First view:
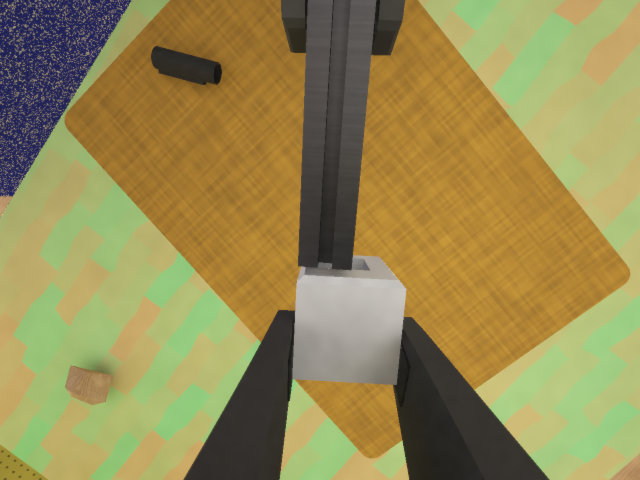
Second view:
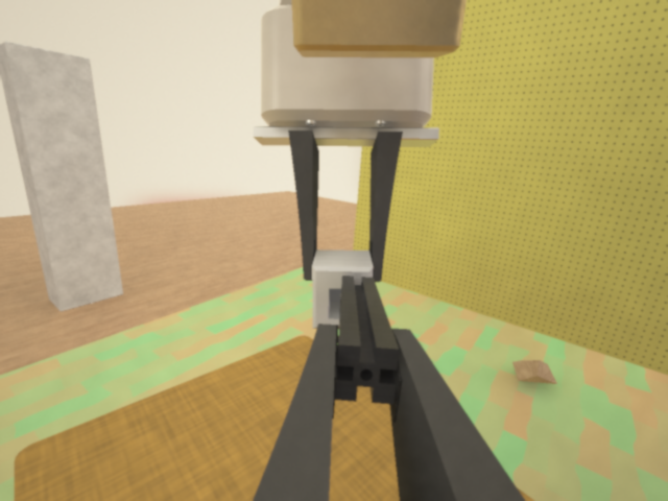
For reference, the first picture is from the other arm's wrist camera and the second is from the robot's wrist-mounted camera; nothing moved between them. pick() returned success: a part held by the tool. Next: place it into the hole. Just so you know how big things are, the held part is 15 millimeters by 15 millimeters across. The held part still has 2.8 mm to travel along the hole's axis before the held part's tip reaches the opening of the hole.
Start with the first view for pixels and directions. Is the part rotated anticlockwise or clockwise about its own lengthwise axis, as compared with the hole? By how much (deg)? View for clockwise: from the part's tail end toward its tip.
3° clockwise

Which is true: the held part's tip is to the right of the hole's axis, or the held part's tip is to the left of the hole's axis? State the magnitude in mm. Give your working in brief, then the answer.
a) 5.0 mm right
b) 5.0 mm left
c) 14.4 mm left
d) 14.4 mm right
Tip at [325, 258], hole at [341, 262]
Gap along the axis ≈ 2.8 mm
Pushed straight in, it lands at [325, 268]
Its miss has a component of 15.7 px to the left
Scale that way ≈ 3.17 px/mm
Offset = 15.7 / 3.17 = 5.0 mm
=> b

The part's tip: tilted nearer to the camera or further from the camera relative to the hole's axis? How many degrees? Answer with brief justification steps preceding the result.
Tip at [325, 258]
50 mm back along its center line: [337, 74]
If it were straight, that would be at [336, 81]
The difference has a component of 9.0 px nearer to the camera
At about 1.31 px/mm, that's 9.0 / 1.31 = 6.9 mm
Its tail end leans asin(6.9 / 50) = 8° that way, so its tip points further from the camera
=> 8° further

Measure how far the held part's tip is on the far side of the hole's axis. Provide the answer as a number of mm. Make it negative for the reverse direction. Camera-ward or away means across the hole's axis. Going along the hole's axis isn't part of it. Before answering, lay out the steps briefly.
The first view: tip at [325, 258], hole at [341, 262]
The second view: tip at [356, 291], hole at [345, 304]
Let g be the gap along the axis, d the offset away from the first view's camera, and s the offset to the right in the first view
s ≈ -4.9 mm
In the first view it looks 0.8 mm out along the axis: 0.97 g + 0.23 d + 0.01 s = 0.8
In the second view it looks -6.2 mm out along the axis: 0.43 g + 0.9 d - 0.06 s = -6.2
Solving: g = 2.9 mm, d = -8.6 mm
=> -8.6

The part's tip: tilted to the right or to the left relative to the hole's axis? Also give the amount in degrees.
1° left
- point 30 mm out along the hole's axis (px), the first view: [347, 169]
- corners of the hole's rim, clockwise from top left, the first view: [316, 255], [363, 258], [370, 270], [315, 267]
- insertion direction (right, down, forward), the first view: [-0.05, 0.99, 0.16]
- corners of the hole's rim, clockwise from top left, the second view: [328, 288], [362, 289], [361, 319], [328, 318]
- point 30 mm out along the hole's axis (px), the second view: [345, 336]
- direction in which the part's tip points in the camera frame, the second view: [0.04, -0.15, 0.99]
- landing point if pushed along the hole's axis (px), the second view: [356, 289]
